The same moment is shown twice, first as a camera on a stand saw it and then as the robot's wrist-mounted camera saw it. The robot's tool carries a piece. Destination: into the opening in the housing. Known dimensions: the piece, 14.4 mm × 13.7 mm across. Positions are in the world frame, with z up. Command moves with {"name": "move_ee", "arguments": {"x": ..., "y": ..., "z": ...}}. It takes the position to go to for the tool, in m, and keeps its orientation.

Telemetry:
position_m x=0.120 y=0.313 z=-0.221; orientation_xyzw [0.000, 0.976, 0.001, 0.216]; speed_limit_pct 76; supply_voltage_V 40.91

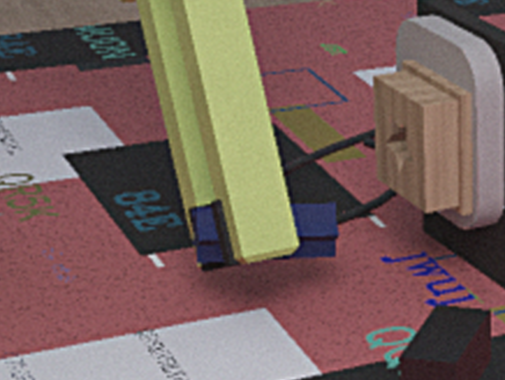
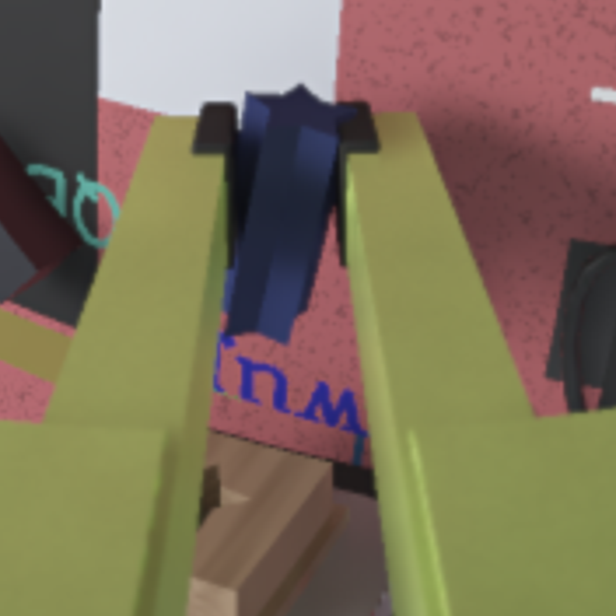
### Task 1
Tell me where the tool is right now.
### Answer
x=0.120 y=0.313 z=-0.221
